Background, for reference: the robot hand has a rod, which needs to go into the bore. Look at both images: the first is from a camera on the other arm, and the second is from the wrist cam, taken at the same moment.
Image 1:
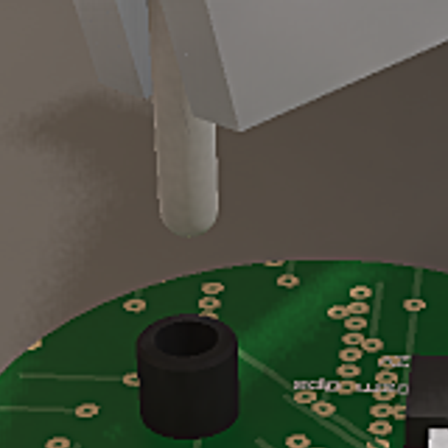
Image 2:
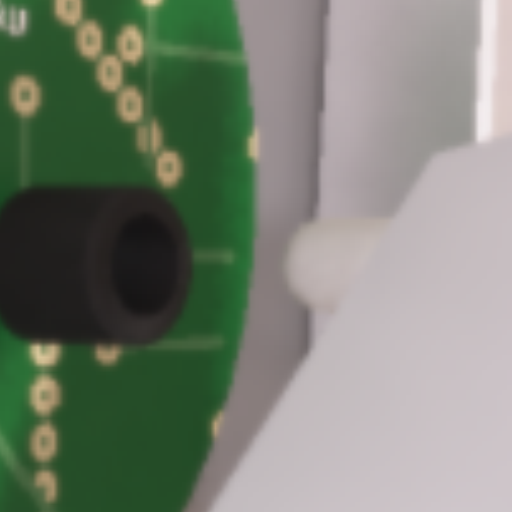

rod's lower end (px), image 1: (190, 232)
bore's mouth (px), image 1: (186, 338)
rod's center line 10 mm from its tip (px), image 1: (184, 113)
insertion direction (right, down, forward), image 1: [0.04, 0.72, 0.69]
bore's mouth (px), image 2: (145, 265)
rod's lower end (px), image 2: (292, 265)
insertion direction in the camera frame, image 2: [-0.87, -0.01, 0.49]
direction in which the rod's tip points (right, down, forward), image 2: [-0.87, -0.01, 0.49]
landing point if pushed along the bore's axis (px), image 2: (135, 264)
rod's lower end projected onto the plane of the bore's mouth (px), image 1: (195, 339)
